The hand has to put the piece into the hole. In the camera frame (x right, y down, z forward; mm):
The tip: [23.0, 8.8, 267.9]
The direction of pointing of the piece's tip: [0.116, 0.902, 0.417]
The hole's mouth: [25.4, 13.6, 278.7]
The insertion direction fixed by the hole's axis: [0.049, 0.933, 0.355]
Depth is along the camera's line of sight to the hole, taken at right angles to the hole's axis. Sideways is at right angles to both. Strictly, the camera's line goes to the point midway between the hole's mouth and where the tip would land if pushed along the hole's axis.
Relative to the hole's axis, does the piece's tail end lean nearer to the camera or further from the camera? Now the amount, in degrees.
Nearer, 4.2°

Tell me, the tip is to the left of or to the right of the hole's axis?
Left

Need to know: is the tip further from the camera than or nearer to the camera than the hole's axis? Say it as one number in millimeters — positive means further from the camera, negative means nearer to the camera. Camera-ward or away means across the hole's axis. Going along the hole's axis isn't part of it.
-8.5

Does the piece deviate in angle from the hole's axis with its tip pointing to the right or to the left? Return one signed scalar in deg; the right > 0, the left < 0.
3.6
